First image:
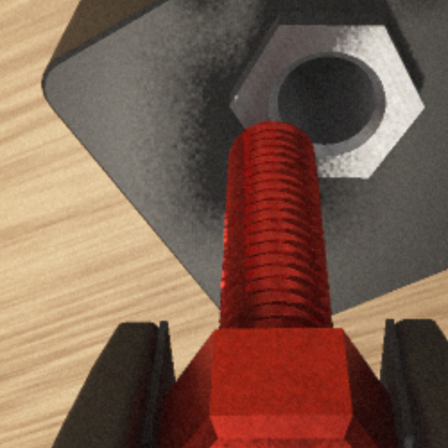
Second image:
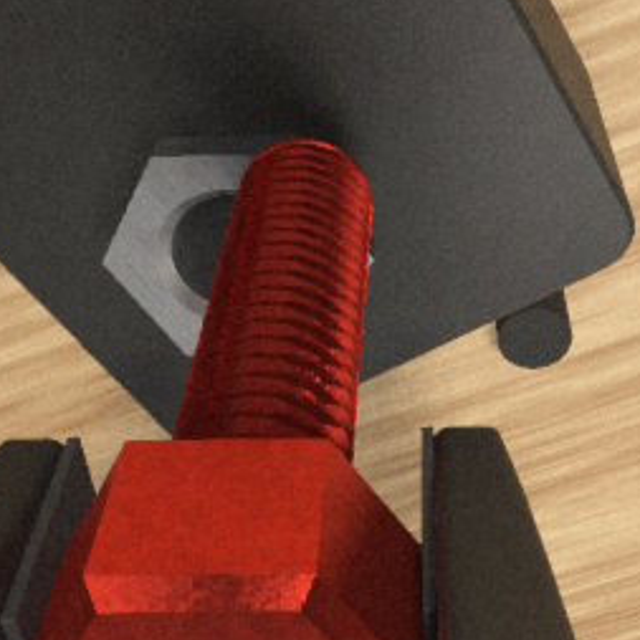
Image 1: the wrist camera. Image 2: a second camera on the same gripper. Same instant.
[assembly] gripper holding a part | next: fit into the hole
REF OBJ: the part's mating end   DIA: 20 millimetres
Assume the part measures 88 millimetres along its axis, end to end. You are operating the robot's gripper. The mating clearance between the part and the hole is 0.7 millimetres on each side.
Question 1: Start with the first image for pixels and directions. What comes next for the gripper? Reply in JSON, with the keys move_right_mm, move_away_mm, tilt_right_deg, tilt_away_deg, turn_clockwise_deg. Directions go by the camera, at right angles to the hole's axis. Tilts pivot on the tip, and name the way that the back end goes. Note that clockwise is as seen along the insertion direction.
{"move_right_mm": 12.6, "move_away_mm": -11.2, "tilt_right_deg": 0, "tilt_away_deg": 0, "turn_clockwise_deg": 0}
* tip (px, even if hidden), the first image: (272, 157)
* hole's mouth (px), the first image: (327, 106)
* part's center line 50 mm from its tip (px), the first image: (275, 309)
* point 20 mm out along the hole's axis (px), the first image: (333, 156)
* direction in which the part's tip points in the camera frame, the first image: [-0.01, -0.62, 0.78]
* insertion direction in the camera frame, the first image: [-0.01, -0.63, 0.78]
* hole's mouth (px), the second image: (237, 261)
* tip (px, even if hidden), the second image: (306, 195)
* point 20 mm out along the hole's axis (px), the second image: (220, 338)
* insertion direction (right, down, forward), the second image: [-0.02, -0.60, 0.80]
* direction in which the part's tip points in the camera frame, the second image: [-0.01, -0.61, 0.79]
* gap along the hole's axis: 1.1 mm
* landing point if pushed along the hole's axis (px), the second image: (307, 191)
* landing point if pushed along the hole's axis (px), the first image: (272, 154)
